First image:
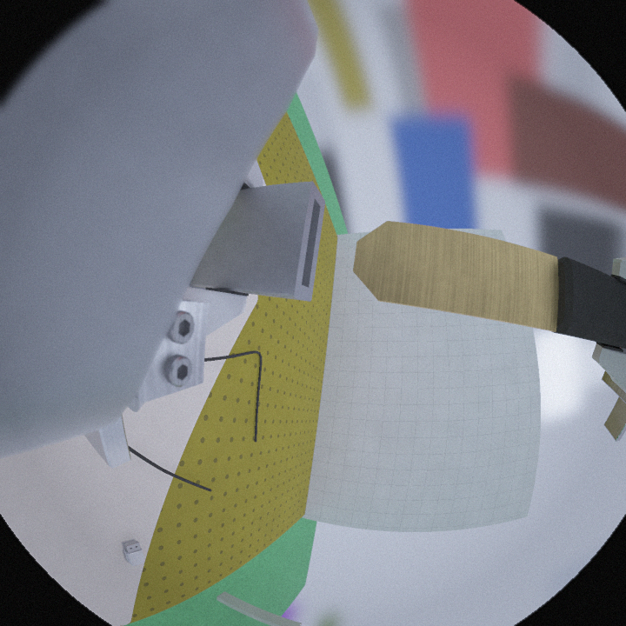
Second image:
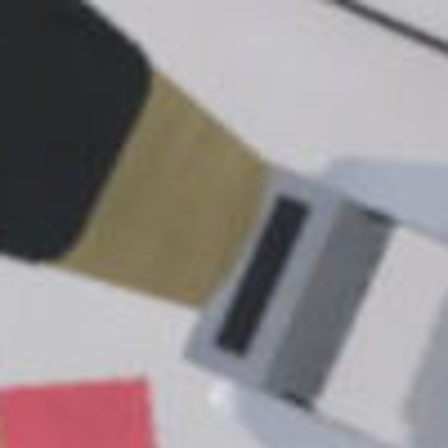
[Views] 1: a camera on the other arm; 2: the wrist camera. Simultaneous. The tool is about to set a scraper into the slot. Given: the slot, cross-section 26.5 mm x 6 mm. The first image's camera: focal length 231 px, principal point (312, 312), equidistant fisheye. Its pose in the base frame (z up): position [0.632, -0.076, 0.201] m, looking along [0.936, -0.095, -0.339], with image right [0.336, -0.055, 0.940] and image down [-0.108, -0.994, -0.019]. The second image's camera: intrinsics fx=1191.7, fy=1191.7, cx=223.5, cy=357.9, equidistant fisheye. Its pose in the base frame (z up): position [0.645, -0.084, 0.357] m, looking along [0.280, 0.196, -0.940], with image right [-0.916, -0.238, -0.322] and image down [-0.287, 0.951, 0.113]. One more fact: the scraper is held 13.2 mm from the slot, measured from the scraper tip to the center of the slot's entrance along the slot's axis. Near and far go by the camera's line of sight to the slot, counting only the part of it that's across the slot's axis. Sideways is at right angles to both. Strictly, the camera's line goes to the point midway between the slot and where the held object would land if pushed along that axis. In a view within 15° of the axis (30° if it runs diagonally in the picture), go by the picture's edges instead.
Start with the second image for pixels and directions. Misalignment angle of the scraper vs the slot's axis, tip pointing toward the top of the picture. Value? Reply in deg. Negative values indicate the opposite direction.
-1
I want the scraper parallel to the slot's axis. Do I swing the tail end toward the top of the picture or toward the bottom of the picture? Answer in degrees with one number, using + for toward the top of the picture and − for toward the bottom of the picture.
-1
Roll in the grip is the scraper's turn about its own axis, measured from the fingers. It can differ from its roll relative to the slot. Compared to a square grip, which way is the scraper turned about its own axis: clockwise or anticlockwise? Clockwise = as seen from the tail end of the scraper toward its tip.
clockwise
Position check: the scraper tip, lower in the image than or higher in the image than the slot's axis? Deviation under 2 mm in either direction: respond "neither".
higher
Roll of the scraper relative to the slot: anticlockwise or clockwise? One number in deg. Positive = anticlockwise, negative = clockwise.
-2
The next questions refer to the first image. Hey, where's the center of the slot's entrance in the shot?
(311, 242)
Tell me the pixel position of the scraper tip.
(355, 256)
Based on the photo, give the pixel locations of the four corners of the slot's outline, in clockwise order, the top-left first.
(314, 197), (320, 206), (308, 287), (301, 284)
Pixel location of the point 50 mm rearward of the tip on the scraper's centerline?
(520, 284)
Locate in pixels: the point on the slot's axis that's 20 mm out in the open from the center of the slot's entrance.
(380, 246)
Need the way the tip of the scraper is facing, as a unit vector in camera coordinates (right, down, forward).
[-0.94, -0.15, 0.32]
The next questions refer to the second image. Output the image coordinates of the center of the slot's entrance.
(261, 275)
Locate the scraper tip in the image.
(244, 243)
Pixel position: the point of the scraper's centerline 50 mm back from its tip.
(122, 177)
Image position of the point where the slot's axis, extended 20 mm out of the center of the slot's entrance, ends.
(226, 261)
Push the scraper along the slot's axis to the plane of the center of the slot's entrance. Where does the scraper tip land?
(266, 254)
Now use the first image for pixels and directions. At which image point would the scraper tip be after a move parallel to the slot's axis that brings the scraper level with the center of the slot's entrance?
(310, 253)
